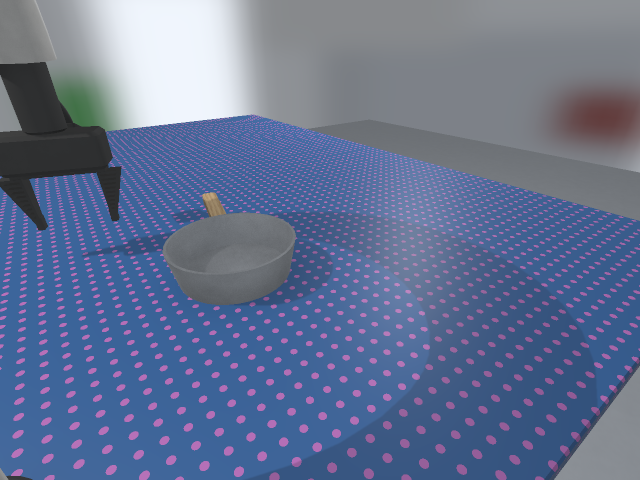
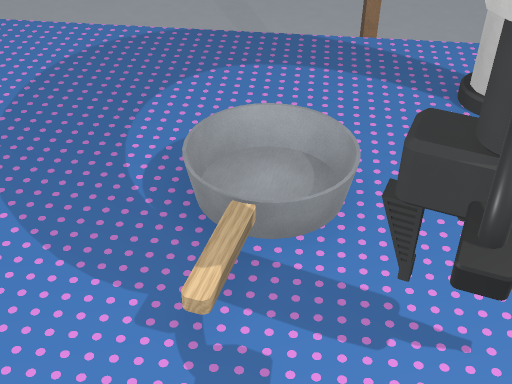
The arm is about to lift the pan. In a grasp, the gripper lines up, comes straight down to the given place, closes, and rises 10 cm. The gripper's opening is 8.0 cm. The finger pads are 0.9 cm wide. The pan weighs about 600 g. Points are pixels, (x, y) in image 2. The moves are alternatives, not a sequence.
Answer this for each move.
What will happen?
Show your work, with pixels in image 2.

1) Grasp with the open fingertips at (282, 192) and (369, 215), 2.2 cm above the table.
Way in: clear.
The fingers overlap it by 2.6 cm from their tips.
Width at the pads: 1.1 cm
Once gripped, the pads press on it about 25° from head-on.
Weight: about 600 g
Center of mass: (268, 179), 7.4 cm horizontally from the middle of where it's gripped
That's more twist than the pads can resist.
Answer: It swings in the fingers, since they grip too far from its center of mass.

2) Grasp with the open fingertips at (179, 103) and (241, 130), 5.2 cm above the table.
Way in: clear.
Between the pads: nothing. They close 0.4 cm short of it.
Answer: The fingers miss it, and close on air.
